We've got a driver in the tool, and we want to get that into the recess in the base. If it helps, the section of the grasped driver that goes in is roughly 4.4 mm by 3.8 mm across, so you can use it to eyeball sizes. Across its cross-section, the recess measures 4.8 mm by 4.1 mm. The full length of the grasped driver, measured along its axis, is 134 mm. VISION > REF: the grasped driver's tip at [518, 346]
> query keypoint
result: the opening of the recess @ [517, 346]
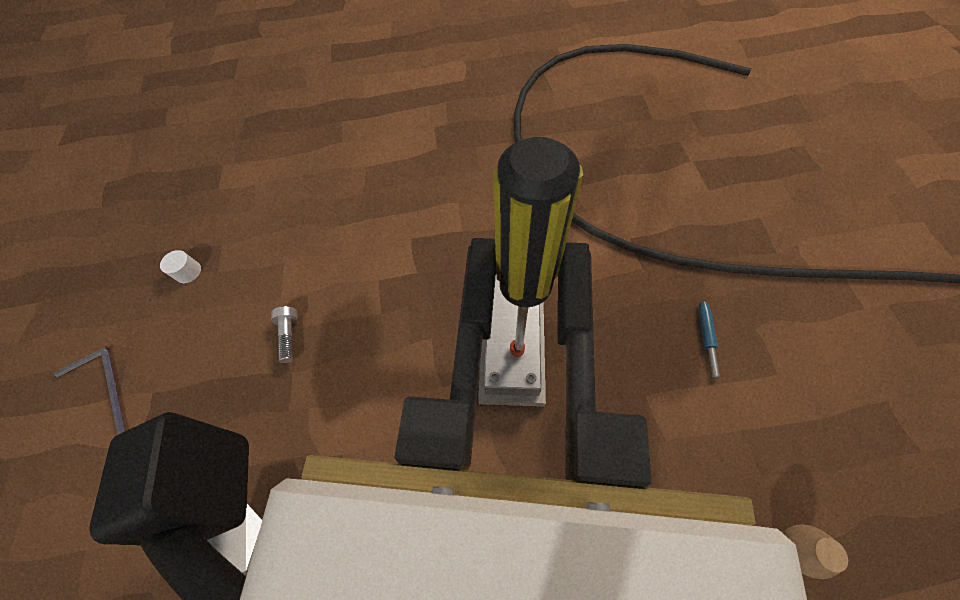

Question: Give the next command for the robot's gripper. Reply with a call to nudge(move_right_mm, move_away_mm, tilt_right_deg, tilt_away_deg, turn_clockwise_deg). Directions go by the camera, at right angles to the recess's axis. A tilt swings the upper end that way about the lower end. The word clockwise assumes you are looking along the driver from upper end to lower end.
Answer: nudge(-0.8, 0.9, 0, 0, -3)

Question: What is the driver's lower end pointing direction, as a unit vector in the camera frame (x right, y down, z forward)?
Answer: [0.05, 0.43, 0.90]

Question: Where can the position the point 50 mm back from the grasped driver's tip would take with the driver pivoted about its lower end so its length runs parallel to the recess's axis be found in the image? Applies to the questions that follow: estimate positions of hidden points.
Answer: [523, 307]

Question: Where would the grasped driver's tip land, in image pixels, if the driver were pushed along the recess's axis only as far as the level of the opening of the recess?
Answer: [518, 347]

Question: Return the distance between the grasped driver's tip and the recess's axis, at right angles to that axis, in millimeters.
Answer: 1.2 mm
